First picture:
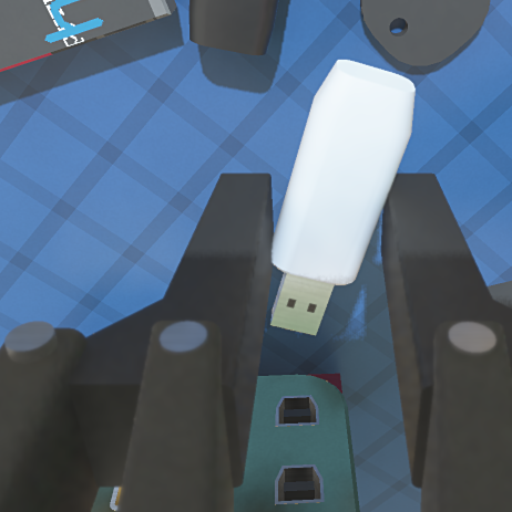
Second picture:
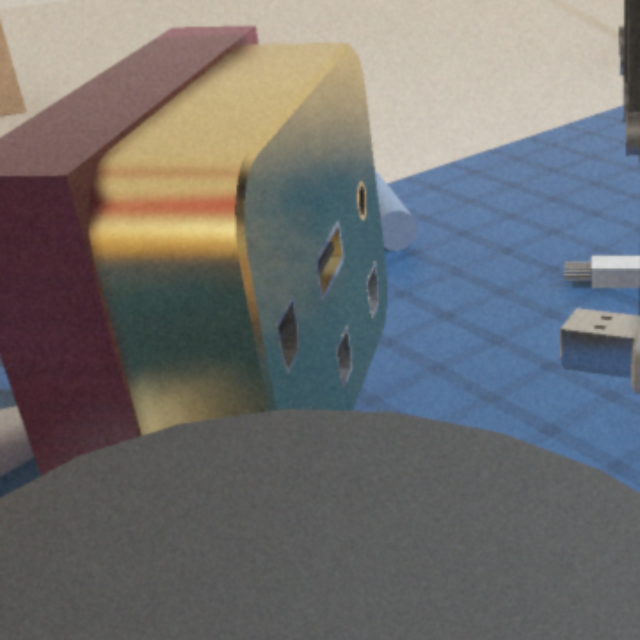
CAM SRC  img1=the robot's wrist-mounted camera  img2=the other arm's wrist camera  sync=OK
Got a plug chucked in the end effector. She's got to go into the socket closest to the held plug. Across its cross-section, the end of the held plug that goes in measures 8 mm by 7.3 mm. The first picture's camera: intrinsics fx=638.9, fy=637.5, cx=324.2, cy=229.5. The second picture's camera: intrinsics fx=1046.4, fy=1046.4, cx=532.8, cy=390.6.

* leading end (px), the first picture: [293, 318]
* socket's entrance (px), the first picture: [299, 483]
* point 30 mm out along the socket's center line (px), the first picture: [295, 377]
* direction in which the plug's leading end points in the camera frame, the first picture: [-0.28, 0.83, 0.48]
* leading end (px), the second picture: [567, 339]
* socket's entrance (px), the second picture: [289, 336]
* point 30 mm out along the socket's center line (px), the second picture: [479, 336]
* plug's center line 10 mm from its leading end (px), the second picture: [630, 348]
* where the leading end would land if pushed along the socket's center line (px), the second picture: [289, 340]
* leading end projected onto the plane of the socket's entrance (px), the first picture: [299, 481]

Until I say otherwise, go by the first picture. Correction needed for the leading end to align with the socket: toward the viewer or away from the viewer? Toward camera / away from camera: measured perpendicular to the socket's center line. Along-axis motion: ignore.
toward

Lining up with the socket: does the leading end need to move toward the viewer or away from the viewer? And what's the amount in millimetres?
1 mm toward

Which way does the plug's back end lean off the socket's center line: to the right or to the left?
right

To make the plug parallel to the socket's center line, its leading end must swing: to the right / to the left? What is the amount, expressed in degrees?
16° right
